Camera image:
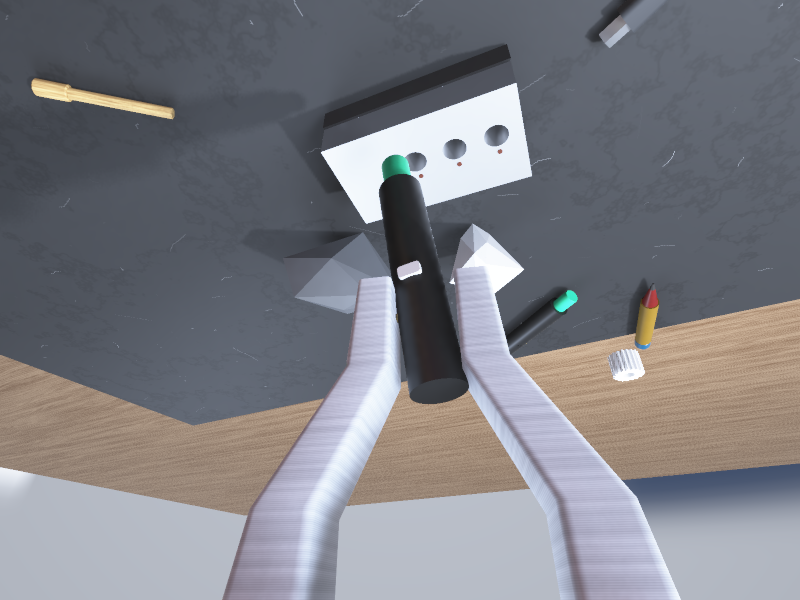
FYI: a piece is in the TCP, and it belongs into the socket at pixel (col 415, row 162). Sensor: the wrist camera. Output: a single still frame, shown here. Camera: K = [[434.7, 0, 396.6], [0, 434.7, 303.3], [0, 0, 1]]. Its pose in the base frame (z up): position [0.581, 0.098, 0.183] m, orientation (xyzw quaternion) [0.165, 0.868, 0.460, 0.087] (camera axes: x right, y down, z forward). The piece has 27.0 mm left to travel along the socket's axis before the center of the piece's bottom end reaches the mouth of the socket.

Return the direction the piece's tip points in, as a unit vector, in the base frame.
[0.13, -0.02, -0.99]
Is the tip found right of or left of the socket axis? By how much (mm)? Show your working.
Tip at [394, 165], socket at [415, 162]
Gap along the axis ≈ 27.0 mm
Pushed straight in, it lands at [395, 120]
Its miss has a component of 19.3 px left
Scale that way ≈ 2.45 px/mm
Offset = 19.3 / 2.45 = 7.9 mm
So: Left, 7.9 mm
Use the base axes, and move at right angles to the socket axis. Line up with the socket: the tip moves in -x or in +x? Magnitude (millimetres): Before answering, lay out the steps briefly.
Move right ≈ 7.9 mm, along [-0.94, 0.34, 0.00]
Move away from the camera ≈ 19.7 mm, along [0.34, 0.94, 0.00]
x: 7.9 × -0.94 + 19.7 × 0.34 = -0.7 mm
So: -x, 0.7 mm
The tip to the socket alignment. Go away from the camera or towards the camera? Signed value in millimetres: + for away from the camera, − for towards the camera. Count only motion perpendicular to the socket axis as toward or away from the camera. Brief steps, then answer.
Tip at [394, 165], socket at [415, 162]
Gap along the axis ≈ 27.0 mm
Pushed straight in, it lands at [395, 120]
Its miss has a component of 41.7 px towards the camera
Scale that way ≈ 2.12 px/mm
Offset = 41.7 / 2.12 = 19.7 mm
So: 19.7
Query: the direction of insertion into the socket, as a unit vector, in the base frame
[0.00, 0.00, -1.00]
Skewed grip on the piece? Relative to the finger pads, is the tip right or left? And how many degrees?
Left, 7°
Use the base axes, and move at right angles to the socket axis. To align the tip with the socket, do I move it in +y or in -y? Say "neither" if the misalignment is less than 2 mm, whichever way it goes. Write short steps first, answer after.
Move right ≈ 7.9 mm, along [-0.94, 0.34, 0.00]
Move away from the camera ≈ 19.7 mm, along [0.34, 0.94, 0.00]
y: 7.9 × 0.34 + 19.7 × 0.94 = 21.2 mm
So: +y
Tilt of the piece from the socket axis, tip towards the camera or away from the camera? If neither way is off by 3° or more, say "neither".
neither
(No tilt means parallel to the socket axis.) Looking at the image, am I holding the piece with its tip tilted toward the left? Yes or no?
Yes
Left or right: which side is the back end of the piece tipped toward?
Right
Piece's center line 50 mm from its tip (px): [416, 273]
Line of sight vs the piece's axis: 37°
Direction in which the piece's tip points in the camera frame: [-0.13, -0.81, 0.58]
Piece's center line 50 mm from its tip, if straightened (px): [394, 277]
